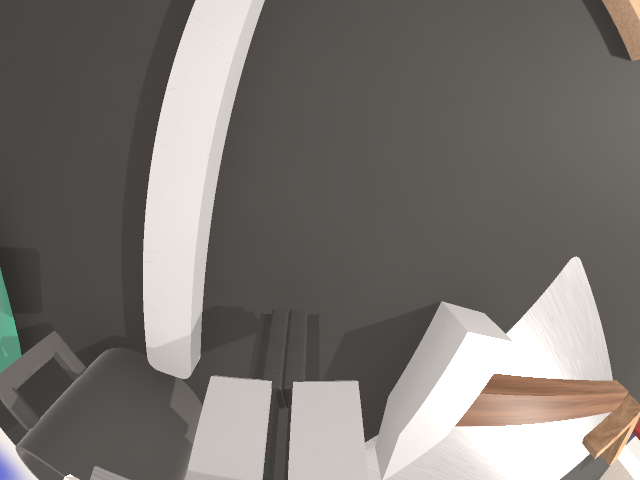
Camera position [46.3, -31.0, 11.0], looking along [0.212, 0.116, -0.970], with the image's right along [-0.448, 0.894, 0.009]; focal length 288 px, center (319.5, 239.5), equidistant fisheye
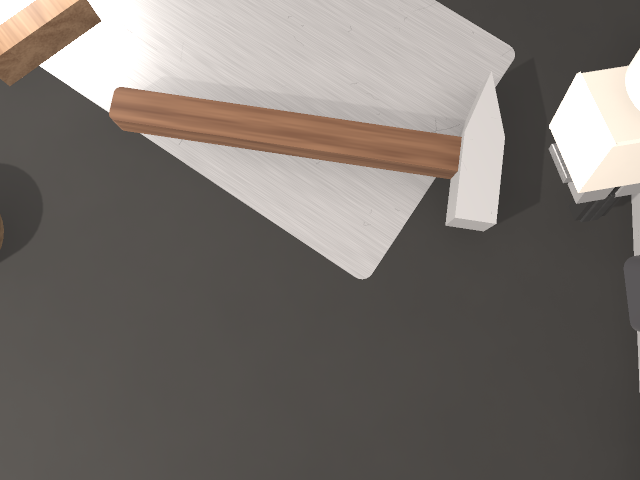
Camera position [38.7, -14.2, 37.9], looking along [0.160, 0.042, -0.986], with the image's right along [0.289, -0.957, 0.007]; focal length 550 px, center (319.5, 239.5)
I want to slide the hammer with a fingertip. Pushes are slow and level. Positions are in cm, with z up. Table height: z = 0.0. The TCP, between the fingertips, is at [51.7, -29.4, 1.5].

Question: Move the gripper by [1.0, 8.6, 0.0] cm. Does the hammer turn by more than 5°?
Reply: No
